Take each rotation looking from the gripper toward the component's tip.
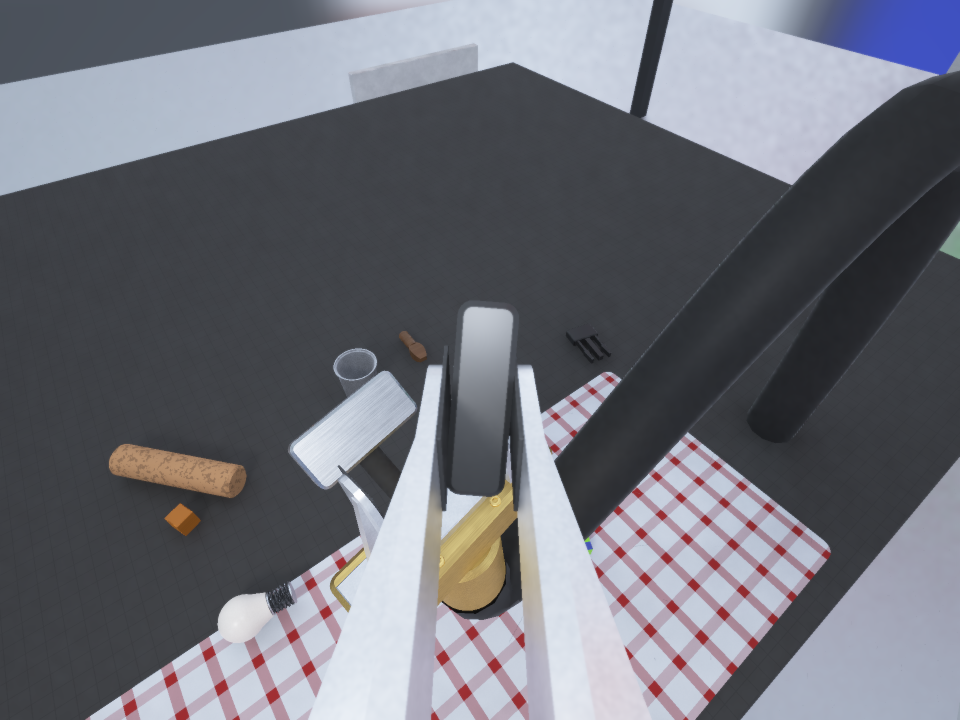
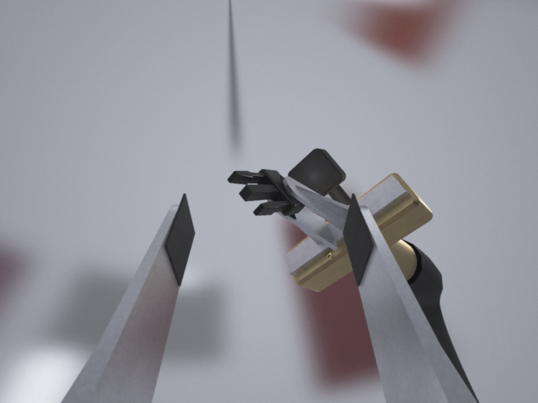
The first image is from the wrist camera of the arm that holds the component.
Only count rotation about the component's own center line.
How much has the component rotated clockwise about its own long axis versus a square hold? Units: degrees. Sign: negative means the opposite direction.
4

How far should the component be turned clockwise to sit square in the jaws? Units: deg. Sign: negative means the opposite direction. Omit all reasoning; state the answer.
-4
